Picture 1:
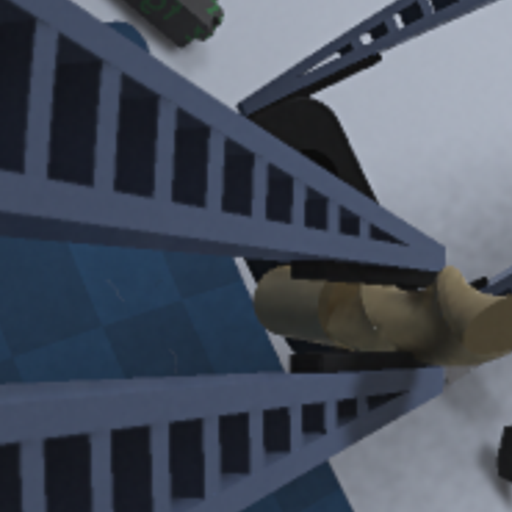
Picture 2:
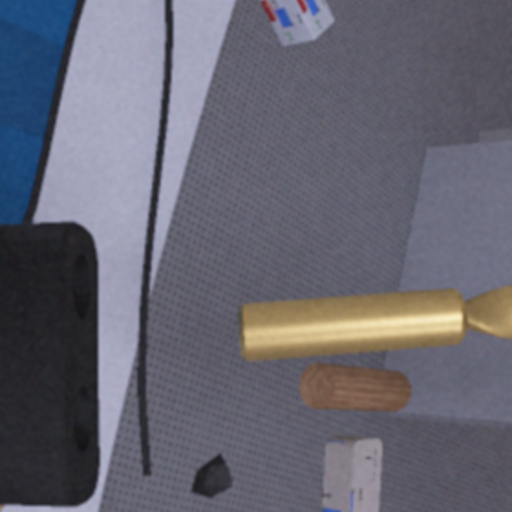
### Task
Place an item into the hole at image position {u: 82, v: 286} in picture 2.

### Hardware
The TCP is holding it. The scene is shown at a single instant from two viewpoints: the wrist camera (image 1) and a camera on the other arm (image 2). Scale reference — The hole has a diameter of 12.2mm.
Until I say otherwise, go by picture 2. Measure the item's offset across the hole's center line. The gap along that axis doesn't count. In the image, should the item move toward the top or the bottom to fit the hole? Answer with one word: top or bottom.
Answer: top

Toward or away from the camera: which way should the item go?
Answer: Toward the camera

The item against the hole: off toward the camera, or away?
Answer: away

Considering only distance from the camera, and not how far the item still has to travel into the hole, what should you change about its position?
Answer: Move it closer to the camera

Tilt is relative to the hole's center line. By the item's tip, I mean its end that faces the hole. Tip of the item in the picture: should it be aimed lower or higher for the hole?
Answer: higher

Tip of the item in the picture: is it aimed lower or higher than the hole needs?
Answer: lower

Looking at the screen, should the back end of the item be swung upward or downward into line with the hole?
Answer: downward

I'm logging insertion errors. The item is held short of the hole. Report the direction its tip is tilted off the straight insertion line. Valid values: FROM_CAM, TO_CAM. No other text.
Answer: TO_CAM

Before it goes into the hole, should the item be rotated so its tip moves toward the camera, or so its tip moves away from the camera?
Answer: It should be rotated so its tip moves away from the camera.
